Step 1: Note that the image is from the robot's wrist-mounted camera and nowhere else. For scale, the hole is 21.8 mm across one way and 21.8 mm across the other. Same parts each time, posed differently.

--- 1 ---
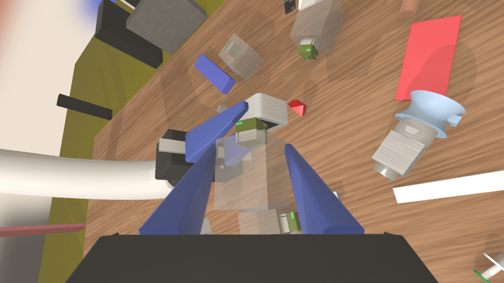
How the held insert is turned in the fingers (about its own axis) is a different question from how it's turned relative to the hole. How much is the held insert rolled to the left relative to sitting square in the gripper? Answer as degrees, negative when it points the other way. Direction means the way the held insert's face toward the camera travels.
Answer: 30

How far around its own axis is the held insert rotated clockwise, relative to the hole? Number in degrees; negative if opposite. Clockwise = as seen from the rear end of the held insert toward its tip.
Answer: 23

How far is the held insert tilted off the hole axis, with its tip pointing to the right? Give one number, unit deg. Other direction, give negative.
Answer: 0

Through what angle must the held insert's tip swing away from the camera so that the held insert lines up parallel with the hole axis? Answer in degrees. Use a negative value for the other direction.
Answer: 0

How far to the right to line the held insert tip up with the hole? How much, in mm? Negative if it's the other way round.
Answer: 9.4
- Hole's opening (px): (261, 125)
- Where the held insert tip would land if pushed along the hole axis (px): (251, 122)
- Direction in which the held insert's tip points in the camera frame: [-0.02, -0.96, 0.27]
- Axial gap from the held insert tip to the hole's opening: 0.2 mm

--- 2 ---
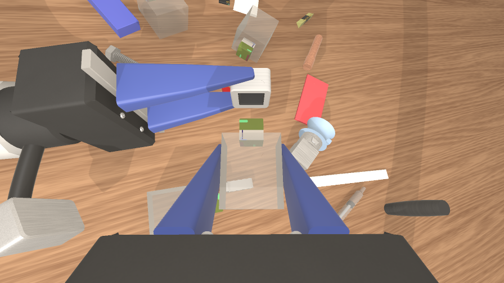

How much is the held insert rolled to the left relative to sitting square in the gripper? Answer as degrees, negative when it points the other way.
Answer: 0

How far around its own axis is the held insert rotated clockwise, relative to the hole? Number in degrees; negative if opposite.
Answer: 0

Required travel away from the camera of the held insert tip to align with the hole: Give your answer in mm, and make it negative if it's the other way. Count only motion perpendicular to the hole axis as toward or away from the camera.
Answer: 0.0

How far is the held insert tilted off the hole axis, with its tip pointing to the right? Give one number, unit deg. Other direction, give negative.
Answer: 0

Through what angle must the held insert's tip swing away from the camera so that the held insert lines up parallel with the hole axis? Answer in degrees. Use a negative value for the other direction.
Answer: 0

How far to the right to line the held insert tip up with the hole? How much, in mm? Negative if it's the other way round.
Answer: 0.0
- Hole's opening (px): (251, 99)
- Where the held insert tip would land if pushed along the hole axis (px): (251, 99)
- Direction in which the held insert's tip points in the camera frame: [0.00, -0.96, 0.28]
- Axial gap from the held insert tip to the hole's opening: 23.4 mm

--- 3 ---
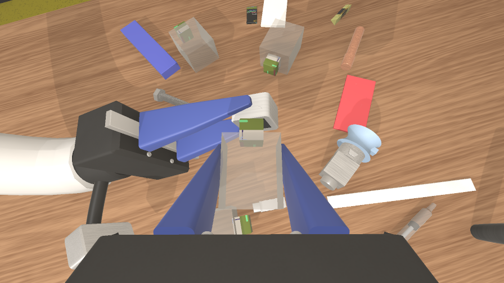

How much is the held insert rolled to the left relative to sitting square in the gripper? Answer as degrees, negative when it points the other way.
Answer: 0

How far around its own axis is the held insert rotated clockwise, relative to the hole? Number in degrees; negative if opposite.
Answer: 20

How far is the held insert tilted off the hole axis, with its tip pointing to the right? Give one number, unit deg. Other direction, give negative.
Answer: 0

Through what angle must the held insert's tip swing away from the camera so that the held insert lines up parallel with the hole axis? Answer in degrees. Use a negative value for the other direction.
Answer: 0

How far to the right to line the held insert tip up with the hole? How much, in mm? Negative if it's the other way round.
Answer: 4.0
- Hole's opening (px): (255, 124)
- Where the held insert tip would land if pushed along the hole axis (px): (251, 122)
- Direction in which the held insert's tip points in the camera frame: [0.00, -0.96, 0.30]
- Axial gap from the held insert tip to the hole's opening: 0.1 mm

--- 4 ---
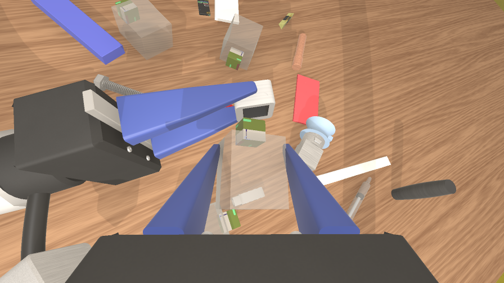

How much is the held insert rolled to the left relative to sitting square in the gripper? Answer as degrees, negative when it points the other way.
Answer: -22

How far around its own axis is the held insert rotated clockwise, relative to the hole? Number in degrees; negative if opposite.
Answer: 22

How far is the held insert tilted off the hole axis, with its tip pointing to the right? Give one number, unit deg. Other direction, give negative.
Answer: 9

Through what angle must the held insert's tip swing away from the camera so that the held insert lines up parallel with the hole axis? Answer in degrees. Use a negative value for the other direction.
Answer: -1

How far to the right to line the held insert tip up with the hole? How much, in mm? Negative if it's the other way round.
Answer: 6.8
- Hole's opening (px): (255, 112)
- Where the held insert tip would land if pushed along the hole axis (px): (248, 112)
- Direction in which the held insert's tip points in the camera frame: [0.00, -0.96, 0.28]
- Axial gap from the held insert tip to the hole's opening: 10.1 mm

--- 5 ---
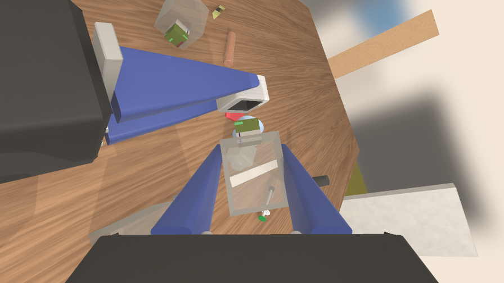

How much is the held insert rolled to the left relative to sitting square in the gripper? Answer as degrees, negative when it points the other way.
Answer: 0

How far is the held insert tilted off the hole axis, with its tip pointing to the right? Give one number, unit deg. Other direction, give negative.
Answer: 2

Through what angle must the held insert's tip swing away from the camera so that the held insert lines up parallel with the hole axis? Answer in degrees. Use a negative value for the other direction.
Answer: -3

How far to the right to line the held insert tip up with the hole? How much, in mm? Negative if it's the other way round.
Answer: 1.9
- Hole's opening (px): (245, 105)
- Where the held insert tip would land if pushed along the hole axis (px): (243, 106)
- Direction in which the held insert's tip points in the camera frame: [-0.16, -0.97, 0.19]
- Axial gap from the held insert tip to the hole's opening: 14.9 mm
